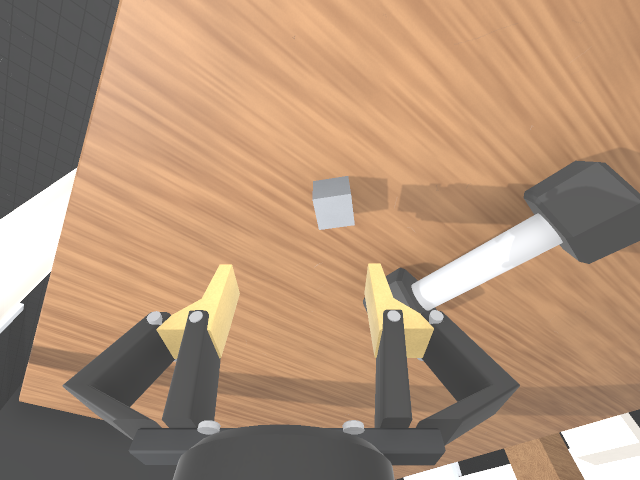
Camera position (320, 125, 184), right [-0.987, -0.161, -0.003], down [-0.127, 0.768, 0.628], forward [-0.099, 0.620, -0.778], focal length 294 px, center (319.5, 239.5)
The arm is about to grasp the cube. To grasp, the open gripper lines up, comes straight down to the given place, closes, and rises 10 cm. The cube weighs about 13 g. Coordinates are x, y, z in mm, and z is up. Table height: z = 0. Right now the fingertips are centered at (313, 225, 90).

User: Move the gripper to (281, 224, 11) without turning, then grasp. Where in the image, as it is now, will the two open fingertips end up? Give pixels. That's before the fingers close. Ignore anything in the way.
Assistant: (310, 199) and (398, 198)

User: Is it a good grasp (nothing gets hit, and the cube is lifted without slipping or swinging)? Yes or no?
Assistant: Yes

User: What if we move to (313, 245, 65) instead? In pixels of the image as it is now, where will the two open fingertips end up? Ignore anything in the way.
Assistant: (246, 272) and (351, 271)

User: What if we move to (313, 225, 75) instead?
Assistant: (243, 257) and (362, 256)

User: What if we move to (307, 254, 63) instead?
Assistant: (258, 281) and (359, 281)

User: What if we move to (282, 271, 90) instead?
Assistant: (294, 341) and (399, 341)
